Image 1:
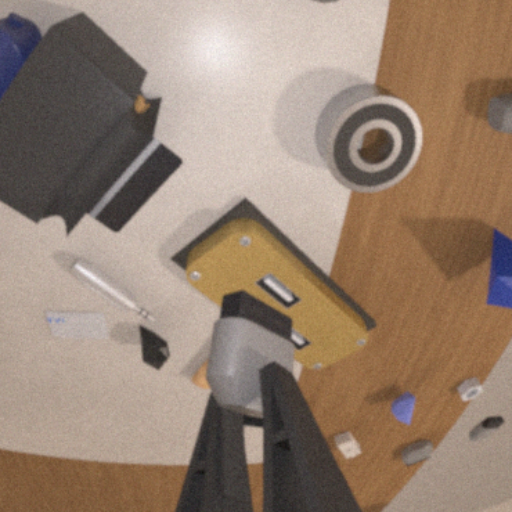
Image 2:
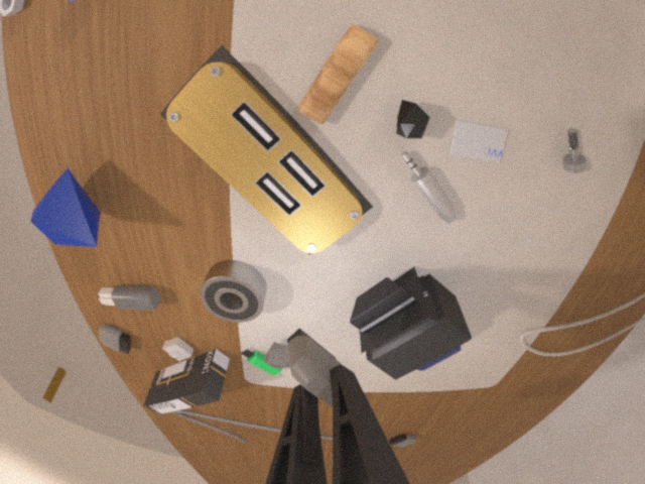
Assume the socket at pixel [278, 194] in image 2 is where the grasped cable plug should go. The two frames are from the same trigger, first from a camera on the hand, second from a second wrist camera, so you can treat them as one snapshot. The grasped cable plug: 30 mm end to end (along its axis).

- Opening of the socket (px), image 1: [278, 291]
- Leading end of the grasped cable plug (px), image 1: [259, 307]
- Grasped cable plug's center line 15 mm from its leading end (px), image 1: [253, 358]
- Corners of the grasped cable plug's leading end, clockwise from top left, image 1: [222, 294], [242, 288], [293, 318], [273, 323]
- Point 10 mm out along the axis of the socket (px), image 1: [281, 308]
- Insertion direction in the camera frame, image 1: [-0.04, -0.52, 0.85]
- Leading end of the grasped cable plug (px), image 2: [311, 348]
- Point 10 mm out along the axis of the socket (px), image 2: [277, 203]
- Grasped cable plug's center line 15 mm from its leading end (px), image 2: [319, 369]
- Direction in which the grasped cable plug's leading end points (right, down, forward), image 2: [-0.19, -0.20, 0.96]
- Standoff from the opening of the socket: 51.7 mm
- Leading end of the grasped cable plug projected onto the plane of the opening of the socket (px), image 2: [309, 272]
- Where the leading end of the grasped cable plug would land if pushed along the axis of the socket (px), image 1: [249, 204]
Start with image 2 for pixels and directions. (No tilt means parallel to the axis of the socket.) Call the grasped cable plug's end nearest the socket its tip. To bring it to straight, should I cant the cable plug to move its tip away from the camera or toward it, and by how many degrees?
Tip toward the camera, 20°
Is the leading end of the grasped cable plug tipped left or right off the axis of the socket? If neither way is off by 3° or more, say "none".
Left
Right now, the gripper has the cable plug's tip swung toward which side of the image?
Left
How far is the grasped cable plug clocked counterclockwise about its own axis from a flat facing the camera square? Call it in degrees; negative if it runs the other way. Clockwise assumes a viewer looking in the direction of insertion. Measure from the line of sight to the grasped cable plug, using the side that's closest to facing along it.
27
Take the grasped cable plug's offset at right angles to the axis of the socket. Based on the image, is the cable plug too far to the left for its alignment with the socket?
No
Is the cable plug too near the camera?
No
